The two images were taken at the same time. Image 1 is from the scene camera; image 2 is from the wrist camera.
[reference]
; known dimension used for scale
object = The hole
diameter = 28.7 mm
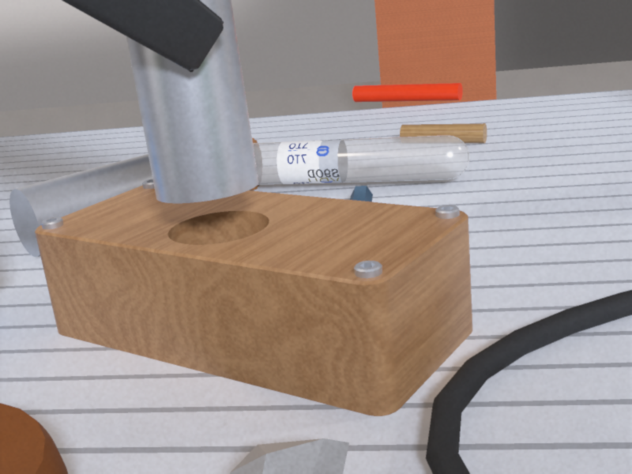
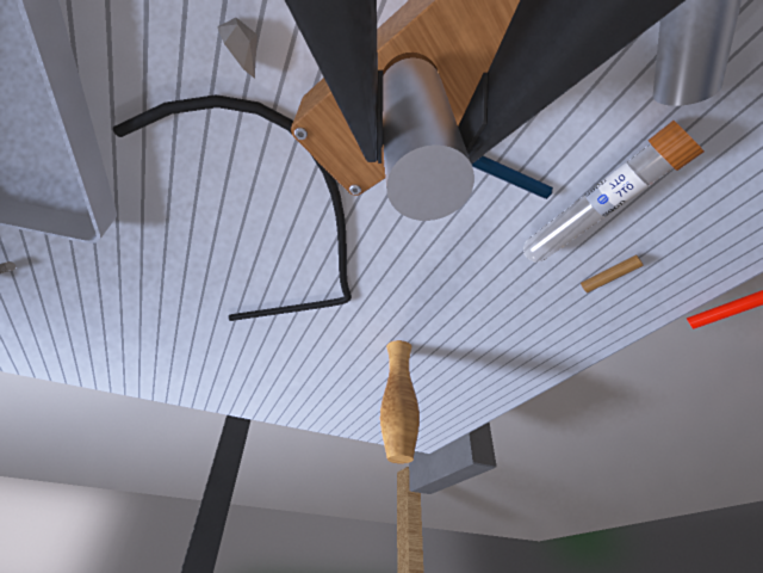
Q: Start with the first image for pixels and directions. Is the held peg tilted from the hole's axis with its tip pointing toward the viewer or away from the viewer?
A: toward

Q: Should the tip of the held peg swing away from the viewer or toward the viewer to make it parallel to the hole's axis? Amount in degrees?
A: 3° away

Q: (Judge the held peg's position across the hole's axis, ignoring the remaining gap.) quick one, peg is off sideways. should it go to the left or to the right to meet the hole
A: to the right

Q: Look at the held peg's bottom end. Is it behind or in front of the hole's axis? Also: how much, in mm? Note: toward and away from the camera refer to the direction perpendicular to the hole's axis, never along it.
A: 0.2 mm in front

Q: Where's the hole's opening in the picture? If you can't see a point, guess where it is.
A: (218,226)

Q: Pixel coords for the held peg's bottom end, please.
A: (207,189)

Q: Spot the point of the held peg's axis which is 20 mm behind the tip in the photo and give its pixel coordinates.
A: (195,117)

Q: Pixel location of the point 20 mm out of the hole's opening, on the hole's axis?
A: (208,158)

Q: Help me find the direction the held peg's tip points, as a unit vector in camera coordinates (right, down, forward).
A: [0.13, 0.95, 0.28]

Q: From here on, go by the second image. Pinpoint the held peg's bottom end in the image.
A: (410,93)

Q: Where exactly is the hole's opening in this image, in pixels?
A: (409,86)

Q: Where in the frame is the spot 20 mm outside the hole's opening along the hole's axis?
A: (410,105)

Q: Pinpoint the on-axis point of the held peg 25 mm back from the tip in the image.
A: (416,118)

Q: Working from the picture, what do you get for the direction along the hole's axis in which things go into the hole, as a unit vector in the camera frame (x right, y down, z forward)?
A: [0.02, -0.75, 0.66]

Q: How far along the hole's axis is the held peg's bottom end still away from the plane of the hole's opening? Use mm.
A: 11.3 mm

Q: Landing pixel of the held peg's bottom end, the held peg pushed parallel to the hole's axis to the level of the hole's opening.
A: (409,82)

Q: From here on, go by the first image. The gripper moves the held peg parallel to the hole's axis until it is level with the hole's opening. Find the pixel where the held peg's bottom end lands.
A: (213,227)
